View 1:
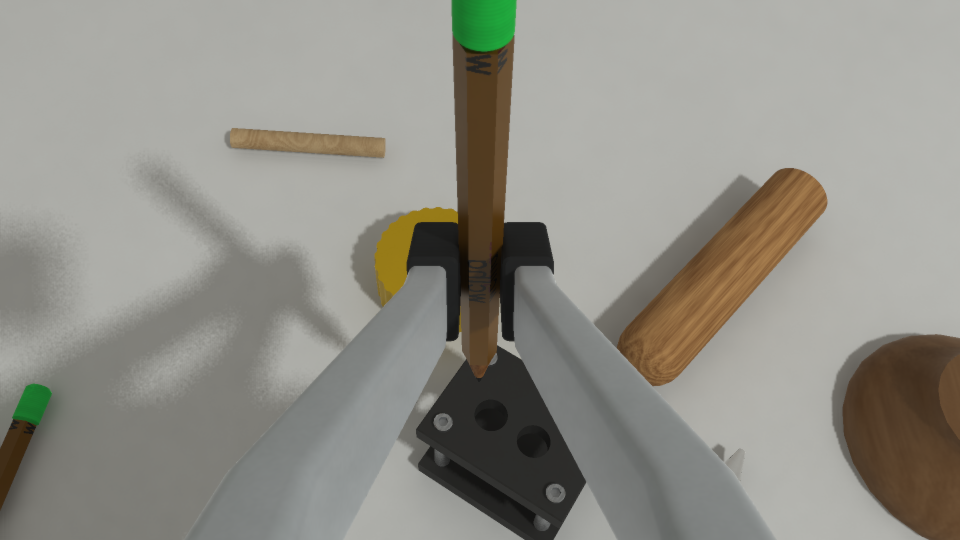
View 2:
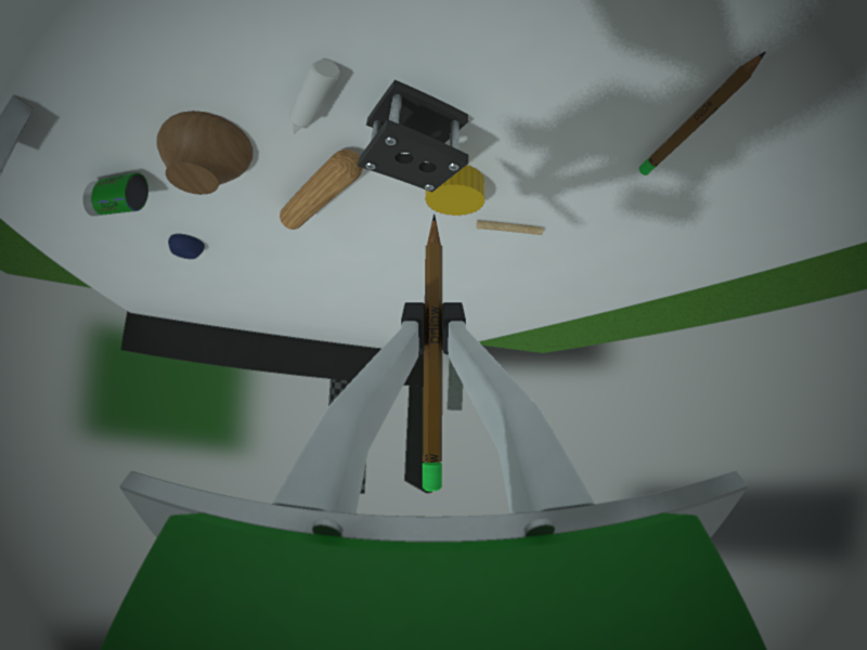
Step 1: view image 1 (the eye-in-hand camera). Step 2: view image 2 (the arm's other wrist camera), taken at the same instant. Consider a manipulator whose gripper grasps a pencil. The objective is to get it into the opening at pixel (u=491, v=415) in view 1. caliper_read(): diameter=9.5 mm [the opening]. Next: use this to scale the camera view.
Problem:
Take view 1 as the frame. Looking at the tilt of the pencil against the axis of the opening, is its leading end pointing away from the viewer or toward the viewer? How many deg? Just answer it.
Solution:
Away, 1°
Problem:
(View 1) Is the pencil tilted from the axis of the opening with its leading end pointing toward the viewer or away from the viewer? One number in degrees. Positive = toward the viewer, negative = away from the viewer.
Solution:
-1
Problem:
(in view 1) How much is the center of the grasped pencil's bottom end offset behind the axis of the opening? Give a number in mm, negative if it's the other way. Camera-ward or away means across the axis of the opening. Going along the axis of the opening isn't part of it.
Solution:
-3.3
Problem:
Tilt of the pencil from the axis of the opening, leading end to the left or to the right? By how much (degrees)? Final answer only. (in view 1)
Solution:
Right, 2°
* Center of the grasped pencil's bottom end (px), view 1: [478, 380]
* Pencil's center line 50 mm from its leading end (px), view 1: [480, 279]
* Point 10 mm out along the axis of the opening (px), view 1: [493, 401]
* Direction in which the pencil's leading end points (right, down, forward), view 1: [-0.01, 0.51, 0.86]
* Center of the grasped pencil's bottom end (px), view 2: [434, 214]
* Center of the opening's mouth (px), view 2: [427, 167]
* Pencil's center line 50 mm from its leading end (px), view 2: [433, 315]
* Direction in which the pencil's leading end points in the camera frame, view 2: [0.01, -0.98, 0.21]
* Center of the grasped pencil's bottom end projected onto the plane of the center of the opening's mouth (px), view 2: [437, 164]
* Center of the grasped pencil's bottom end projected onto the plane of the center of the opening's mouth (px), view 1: [473, 423]
